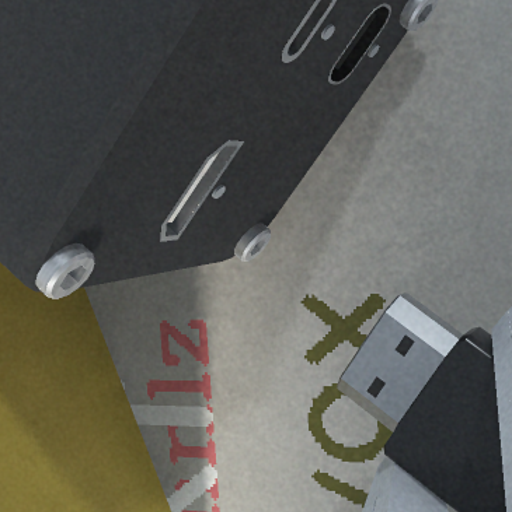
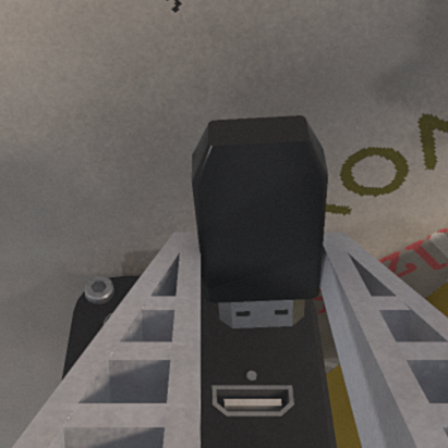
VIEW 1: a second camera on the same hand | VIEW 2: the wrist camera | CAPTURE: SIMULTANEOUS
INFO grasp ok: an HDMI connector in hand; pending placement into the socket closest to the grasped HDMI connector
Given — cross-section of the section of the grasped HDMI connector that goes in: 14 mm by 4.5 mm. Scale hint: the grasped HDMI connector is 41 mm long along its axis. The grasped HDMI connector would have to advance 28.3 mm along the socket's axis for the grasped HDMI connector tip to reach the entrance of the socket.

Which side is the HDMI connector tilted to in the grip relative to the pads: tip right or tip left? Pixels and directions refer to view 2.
Right
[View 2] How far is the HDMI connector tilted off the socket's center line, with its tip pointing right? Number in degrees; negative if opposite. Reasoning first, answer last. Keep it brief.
Tip at [261, 316]
30 mm back along its center line: [258, 190]
If it were straight, that would be at [274, 190]
The difference has a component of 15.3 px left
At about 7.31 px/mm, that's 15.3 / 7.31 = 2.1 mm
Its tail end leans asin(2.1 / 30) = 4° that way, so its tip points right
Final answer: 4
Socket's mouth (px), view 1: [197, 191]
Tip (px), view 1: [367, 340]
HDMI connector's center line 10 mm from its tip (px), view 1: [435, 392]
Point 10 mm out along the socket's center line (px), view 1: [255, 242]
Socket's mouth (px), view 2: [253, 400]
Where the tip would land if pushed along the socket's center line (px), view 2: [253, 400]
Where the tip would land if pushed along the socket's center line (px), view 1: [197, 191]
